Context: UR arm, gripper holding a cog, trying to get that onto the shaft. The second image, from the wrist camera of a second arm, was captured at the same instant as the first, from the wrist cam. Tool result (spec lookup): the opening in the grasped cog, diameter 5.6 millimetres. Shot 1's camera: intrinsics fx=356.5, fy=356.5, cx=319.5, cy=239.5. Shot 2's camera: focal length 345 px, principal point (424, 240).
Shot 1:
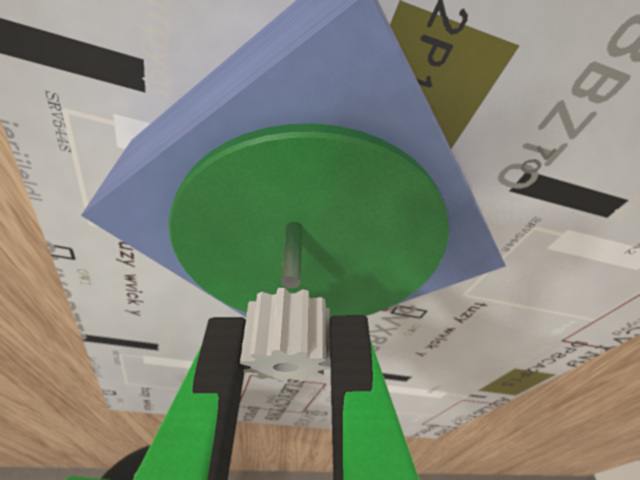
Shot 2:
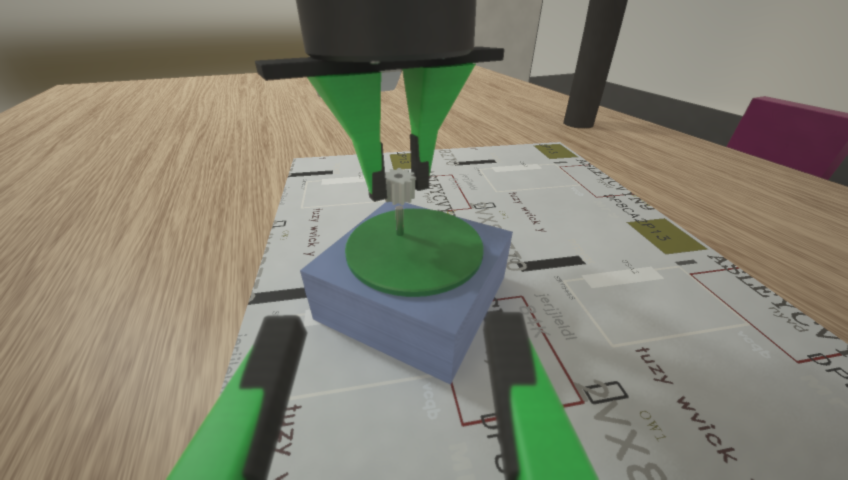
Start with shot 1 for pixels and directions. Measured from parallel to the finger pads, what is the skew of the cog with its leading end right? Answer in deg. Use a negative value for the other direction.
0.3

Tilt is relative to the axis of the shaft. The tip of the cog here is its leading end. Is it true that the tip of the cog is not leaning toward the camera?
No
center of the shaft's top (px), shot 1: (290, 282)
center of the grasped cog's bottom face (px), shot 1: (288, 309)
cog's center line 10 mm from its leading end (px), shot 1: (286, 348)
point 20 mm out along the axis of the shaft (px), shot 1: (285, 355)
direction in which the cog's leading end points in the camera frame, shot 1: [0.00, -0.78, 0.63]
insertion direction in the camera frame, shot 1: [0.00, -0.73, 0.68]
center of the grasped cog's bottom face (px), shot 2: (398, 196)
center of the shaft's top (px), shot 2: (399, 207)
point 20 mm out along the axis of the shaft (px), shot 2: (398, 178)
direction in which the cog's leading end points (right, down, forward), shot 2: [-0.04, 0.77, 0.63]
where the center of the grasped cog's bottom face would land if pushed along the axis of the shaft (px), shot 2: (399, 207)
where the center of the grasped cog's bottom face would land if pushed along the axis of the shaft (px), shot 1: (290, 282)
